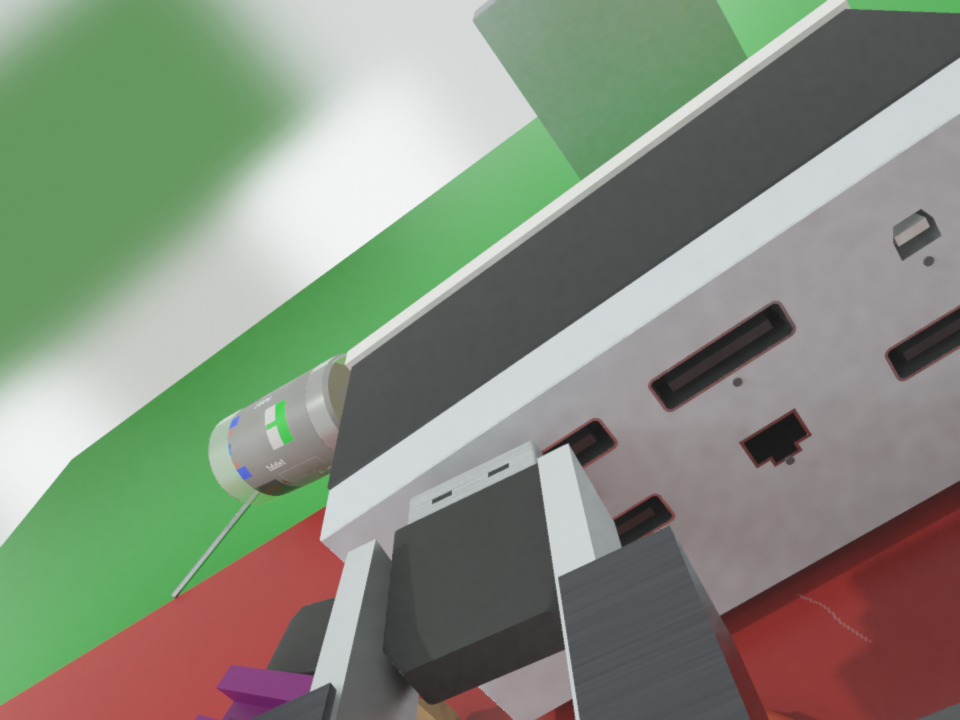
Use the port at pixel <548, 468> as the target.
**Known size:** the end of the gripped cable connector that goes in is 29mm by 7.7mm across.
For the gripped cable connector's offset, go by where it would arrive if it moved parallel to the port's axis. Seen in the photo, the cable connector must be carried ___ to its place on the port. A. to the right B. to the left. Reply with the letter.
A
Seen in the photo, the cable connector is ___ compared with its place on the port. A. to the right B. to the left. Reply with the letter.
B
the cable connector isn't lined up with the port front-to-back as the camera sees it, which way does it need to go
back, away from the camera
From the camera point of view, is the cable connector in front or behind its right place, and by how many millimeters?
In front, 3 mm
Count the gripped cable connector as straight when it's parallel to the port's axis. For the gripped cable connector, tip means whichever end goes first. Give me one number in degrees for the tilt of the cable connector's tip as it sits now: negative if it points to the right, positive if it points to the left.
-2°
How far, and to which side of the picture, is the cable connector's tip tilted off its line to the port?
2° to the right
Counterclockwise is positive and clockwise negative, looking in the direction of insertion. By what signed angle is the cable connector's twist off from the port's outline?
-7°
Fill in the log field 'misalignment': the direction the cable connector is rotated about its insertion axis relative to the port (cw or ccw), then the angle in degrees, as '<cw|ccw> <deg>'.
cw 7
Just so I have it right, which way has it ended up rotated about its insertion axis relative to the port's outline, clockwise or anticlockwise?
Clockwise
